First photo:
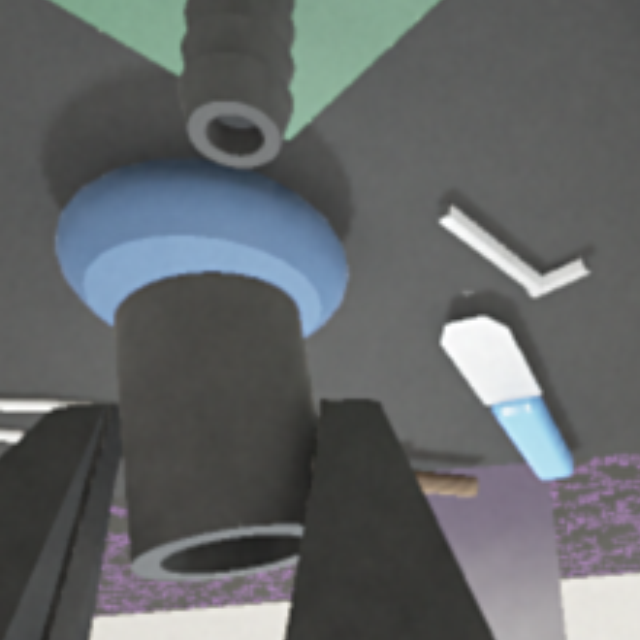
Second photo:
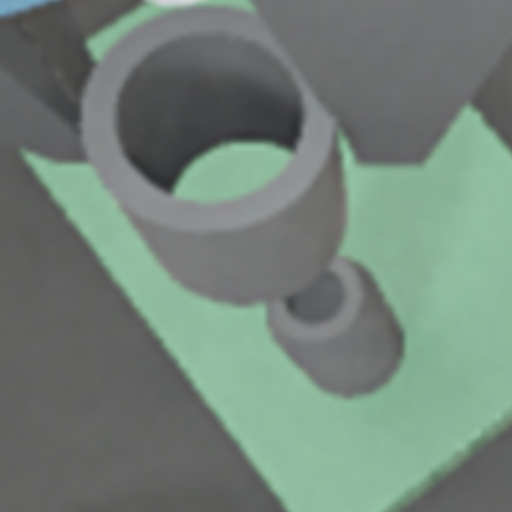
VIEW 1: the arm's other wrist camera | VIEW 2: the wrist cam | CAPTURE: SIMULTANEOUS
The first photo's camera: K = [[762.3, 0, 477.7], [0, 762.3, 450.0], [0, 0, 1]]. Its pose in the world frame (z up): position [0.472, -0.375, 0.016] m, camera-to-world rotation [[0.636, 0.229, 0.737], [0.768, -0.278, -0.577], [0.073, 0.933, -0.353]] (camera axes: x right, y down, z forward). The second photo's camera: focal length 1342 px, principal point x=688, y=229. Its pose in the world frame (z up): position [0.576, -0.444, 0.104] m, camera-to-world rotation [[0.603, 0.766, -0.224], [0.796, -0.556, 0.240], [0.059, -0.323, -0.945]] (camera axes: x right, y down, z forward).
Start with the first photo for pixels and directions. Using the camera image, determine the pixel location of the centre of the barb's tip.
x=235, y=136

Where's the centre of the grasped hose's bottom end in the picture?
x=210, y=319

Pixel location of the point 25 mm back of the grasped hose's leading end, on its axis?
x=234, y=522

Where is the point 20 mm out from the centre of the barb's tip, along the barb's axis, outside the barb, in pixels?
x=228, y=264

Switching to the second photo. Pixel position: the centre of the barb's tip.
x=314, y=295

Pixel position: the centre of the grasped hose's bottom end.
x=247, y=211

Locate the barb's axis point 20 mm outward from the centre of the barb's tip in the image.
x=278, y=246

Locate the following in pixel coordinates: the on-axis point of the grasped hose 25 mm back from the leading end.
x=216, y=129

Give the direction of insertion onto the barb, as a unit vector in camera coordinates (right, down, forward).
[-0.06, 0.32, 0.94]

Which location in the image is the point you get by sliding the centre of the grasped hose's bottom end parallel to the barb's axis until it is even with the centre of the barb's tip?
x=304, y=286

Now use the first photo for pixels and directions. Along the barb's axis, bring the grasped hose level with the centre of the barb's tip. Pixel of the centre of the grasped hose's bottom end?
x=221, y=130

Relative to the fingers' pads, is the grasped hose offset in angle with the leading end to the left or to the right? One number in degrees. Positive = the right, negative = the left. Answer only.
-12

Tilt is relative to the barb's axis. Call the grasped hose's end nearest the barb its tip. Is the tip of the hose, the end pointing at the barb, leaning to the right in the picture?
No

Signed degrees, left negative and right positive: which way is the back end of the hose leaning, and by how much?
+8°

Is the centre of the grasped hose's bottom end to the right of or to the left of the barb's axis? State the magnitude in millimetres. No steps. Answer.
left, 1.7 mm
